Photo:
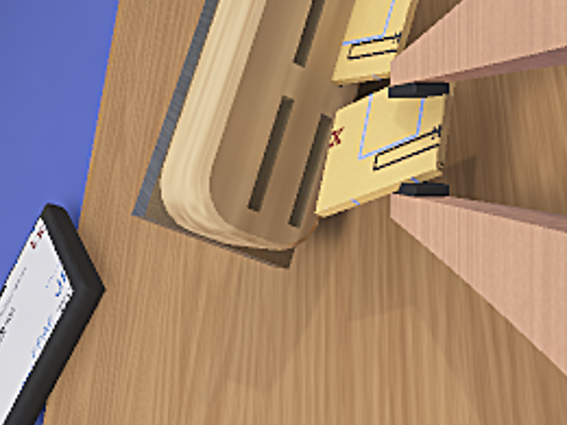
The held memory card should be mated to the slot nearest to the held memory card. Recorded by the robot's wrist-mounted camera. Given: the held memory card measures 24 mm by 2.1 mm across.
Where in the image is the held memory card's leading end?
(329, 162)
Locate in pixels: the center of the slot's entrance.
(310, 170)
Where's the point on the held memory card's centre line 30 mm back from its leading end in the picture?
(438, 117)
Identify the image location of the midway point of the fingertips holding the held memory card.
(403, 139)
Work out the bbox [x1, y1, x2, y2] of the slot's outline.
[288, 113, 332, 229]
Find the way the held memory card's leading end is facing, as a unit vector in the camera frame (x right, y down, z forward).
[-0.65, 0.29, 0.70]
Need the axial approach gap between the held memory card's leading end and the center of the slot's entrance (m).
0.0106 m
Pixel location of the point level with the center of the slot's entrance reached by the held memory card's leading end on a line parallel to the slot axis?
(300, 163)
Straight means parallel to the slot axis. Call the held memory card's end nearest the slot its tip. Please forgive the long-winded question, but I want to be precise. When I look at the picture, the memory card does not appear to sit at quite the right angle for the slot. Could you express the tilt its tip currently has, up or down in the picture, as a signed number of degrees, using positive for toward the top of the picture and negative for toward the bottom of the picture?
-15°
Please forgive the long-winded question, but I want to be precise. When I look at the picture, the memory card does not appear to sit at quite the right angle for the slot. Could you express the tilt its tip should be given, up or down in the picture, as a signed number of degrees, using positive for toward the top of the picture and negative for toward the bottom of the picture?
+15°
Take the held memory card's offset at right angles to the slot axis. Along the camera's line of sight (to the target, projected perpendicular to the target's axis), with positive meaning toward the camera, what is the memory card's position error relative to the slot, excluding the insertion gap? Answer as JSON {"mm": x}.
{"mm": 2.6}
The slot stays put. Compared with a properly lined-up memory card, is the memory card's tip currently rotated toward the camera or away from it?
The tip is rotated 7° toward the camera.
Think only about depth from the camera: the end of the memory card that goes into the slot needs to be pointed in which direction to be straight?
Away from the camera
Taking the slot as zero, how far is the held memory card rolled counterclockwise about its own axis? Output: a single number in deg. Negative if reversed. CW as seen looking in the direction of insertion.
-6
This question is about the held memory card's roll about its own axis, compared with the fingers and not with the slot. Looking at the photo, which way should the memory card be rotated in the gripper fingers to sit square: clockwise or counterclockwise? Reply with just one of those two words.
counterclockwise
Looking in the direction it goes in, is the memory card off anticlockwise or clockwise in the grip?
clockwise
